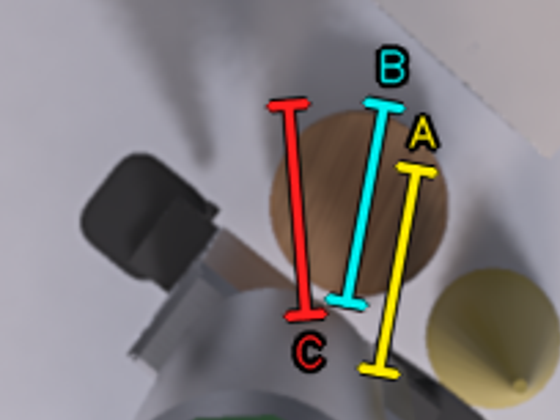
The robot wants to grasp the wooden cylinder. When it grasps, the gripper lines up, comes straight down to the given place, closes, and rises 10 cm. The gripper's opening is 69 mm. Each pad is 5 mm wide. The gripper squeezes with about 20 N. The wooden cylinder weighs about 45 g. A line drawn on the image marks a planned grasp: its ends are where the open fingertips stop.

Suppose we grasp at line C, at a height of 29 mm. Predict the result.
The fingers miss it, and close on air.
